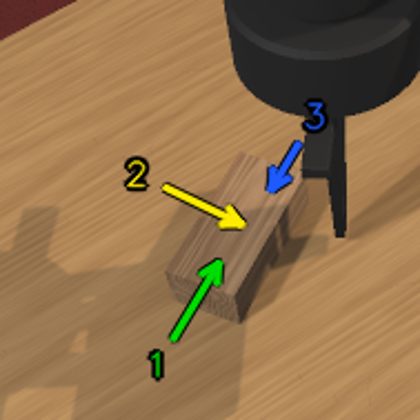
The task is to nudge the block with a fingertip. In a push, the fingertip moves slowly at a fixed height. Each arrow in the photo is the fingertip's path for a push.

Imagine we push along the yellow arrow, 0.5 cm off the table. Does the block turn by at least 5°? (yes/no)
yes
